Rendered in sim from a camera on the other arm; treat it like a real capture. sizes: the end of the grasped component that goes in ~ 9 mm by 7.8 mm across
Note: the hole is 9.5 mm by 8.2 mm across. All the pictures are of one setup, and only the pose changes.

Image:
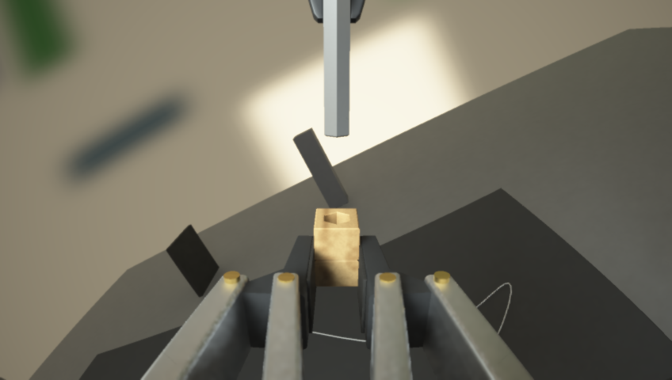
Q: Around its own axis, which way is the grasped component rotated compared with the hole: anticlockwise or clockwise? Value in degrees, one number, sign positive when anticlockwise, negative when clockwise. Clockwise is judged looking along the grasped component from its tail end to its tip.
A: 0.0
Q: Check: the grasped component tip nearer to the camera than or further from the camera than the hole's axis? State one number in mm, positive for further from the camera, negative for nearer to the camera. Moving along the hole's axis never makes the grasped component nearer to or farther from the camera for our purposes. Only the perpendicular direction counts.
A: 0.0
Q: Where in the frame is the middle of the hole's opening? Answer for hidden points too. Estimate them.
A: x=336, y=217
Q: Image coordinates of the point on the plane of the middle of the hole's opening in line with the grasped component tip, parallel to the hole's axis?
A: x=336, y=217
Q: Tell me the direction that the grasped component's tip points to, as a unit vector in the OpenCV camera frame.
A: [0.00, 0.93, 0.36]

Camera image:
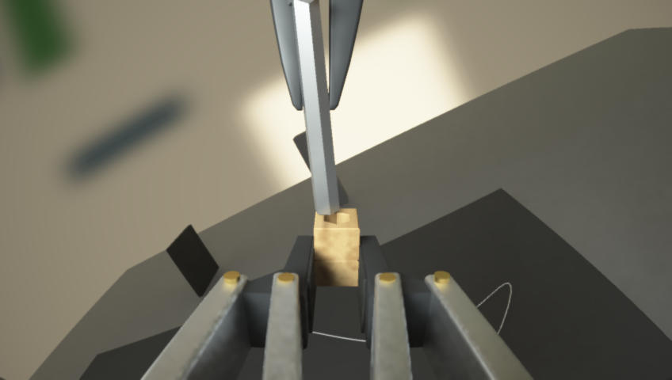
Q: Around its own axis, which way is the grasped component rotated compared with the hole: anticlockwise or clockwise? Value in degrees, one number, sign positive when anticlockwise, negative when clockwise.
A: 14.9
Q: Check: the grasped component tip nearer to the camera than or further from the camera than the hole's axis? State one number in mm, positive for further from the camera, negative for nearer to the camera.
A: 4.3
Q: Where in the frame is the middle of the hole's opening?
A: x=336, y=217
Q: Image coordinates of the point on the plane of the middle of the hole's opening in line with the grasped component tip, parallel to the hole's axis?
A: x=327, y=212
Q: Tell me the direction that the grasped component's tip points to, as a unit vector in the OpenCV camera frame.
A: [0.09, 0.93, 0.36]

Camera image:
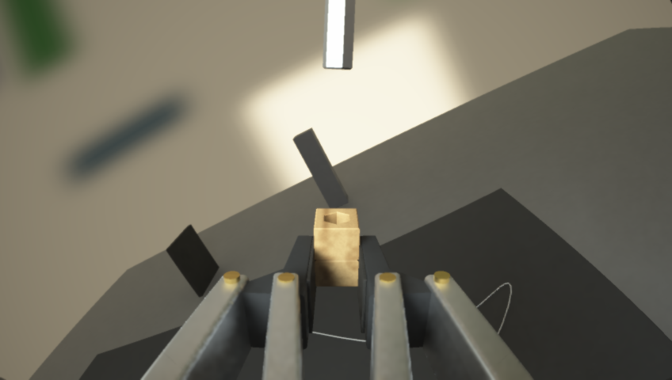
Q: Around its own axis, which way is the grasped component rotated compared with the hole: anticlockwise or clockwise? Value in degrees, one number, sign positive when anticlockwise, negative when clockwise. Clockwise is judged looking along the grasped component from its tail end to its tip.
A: 16.3
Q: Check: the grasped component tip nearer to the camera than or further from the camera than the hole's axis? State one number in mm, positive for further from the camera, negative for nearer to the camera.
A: -3.8
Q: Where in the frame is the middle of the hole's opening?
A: x=336, y=217
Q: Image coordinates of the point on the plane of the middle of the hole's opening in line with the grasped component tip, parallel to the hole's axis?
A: x=337, y=222
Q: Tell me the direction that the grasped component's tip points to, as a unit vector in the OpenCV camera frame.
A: [-0.04, 0.95, 0.30]

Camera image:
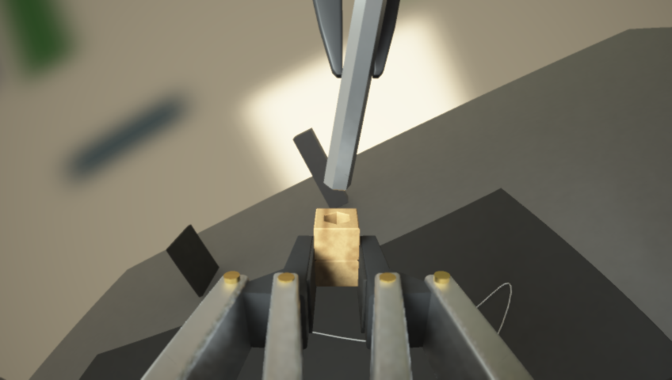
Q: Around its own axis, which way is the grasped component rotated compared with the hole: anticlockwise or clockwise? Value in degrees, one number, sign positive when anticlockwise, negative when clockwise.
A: -21.1
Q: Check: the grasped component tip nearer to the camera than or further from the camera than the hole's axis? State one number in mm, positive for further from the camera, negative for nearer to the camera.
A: -1.4
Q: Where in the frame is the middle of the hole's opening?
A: x=336, y=217
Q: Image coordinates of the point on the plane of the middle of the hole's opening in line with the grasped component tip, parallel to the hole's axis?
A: x=337, y=219
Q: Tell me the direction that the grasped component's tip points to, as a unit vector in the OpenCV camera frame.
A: [-0.16, 0.87, 0.46]

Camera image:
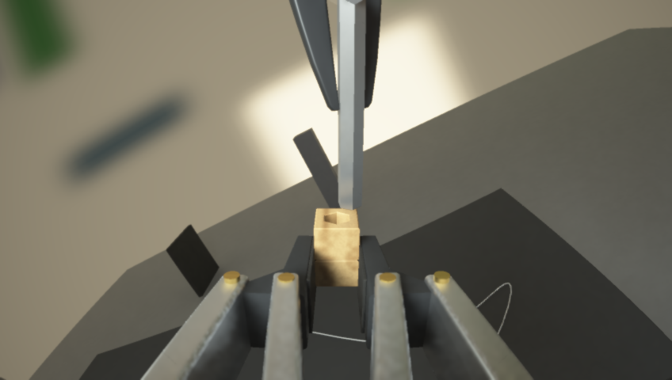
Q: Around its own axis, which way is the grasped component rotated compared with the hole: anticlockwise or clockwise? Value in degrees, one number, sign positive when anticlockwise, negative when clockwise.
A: 9.6
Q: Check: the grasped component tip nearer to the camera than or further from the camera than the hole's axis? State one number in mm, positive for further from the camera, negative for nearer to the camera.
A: 9.6
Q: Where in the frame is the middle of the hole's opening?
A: x=336, y=217
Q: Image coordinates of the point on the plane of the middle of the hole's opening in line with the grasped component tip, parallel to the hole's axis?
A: x=349, y=206
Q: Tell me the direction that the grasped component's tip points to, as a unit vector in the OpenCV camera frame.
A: [0.01, 0.87, 0.49]

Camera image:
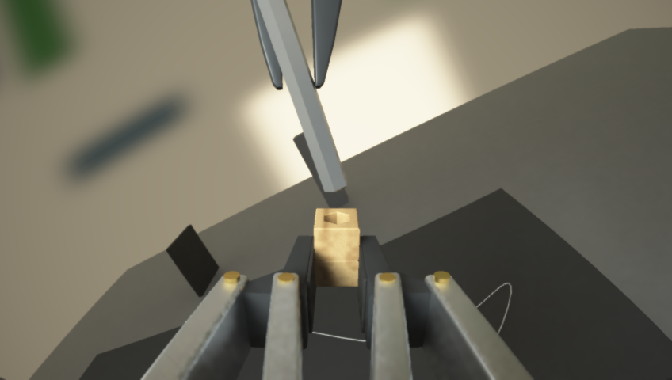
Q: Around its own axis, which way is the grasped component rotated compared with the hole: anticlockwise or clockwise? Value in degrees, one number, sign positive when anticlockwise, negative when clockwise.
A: -4.8
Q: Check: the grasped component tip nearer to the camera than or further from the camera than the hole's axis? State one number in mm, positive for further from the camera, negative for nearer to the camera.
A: 4.5
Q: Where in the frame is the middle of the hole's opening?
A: x=336, y=217
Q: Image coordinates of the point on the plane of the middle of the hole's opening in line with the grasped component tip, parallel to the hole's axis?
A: x=336, y=212
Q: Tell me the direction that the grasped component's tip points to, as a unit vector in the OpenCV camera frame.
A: [0.31, 0.88, 0.36]

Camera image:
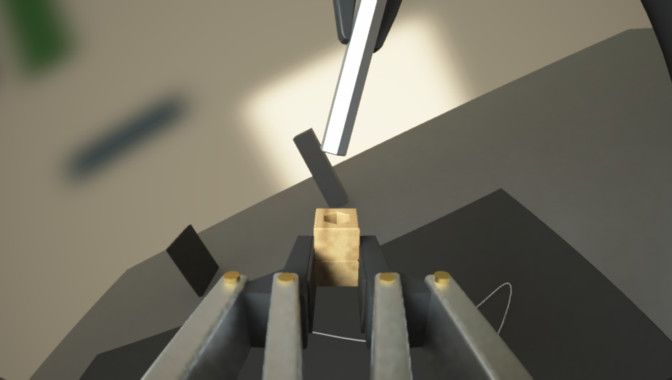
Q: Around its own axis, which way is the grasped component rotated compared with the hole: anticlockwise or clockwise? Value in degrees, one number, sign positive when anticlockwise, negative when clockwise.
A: 12.5
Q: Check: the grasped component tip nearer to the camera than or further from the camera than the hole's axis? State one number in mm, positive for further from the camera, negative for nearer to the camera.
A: 0.4
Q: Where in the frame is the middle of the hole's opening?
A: x=336, y=217
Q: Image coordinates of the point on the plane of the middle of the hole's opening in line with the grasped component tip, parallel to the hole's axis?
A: x=332, y=217
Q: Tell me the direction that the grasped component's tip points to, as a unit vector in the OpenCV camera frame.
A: [-0.25, 0.95, 0.21]

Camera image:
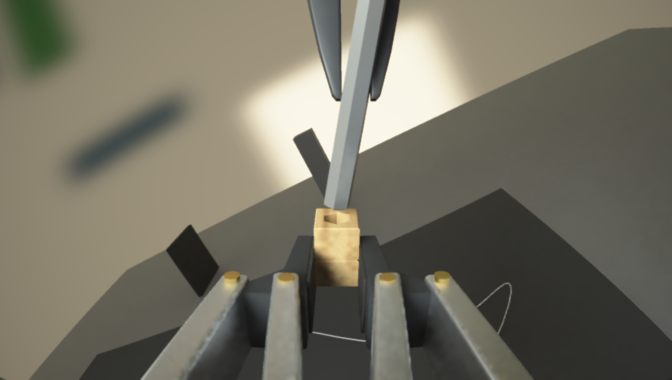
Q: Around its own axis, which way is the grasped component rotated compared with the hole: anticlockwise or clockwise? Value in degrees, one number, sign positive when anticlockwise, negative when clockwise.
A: -13.9
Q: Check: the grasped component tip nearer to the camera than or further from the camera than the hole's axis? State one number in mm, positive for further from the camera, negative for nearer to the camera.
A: -0.1
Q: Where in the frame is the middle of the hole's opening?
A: x=336, y=217
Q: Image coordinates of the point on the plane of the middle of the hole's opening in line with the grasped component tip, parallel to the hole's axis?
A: x=336, y=217
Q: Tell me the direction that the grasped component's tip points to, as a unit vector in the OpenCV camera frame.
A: [-0.16, 0.92, 0.36]
